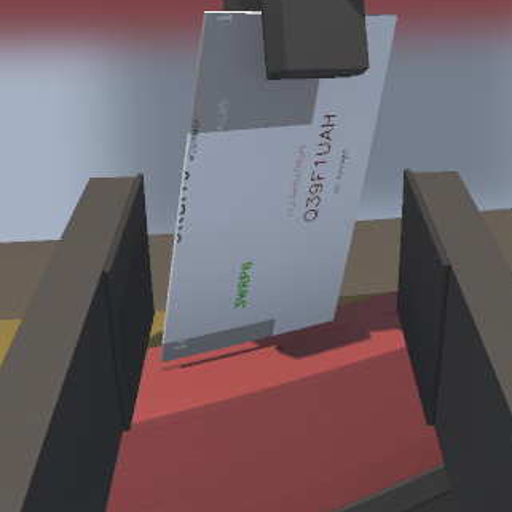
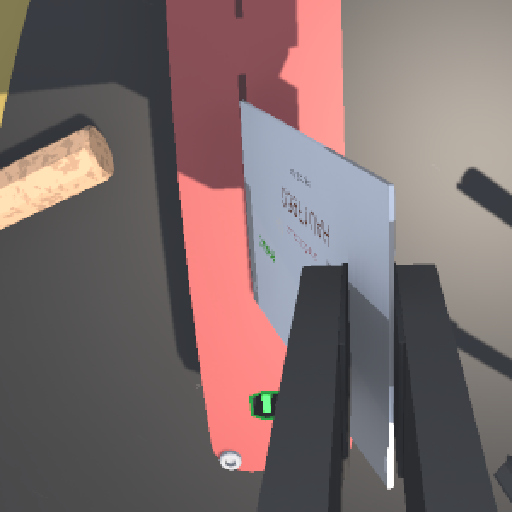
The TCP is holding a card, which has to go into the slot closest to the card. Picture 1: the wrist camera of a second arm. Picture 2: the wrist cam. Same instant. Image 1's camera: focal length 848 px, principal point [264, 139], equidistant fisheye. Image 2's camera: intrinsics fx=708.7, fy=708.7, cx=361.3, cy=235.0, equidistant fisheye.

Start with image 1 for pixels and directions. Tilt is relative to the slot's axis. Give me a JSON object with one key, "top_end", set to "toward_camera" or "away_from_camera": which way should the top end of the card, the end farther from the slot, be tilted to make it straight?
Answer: {"top_end": "away_from_camera"}

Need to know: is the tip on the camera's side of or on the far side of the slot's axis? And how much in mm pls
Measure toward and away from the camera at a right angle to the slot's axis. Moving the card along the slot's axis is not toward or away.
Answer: Camera's side, 3.1 mm
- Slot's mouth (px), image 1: [270, 345]
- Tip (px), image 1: [252, 340]
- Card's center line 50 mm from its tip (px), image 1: [283, 162]
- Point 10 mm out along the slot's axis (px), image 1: [269, 308]
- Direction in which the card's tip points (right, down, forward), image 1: [-0.15, 0.93, 0.33]
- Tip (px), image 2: [247, 203]
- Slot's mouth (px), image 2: [247, 179]
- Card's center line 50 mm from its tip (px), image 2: [312, 272]
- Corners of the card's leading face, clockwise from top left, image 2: [239, 105], [243, 105], [256, 292], [252, 293]
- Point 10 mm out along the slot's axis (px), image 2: [244, 190]
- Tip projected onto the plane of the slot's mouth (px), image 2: [248, 200]
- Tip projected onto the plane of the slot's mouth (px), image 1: [252, 349]

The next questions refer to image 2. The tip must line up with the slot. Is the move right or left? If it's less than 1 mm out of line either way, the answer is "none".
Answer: Left

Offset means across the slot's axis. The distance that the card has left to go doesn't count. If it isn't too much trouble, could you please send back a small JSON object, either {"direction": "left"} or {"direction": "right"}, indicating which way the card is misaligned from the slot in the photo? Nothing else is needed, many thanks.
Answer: {"direction": "right"}
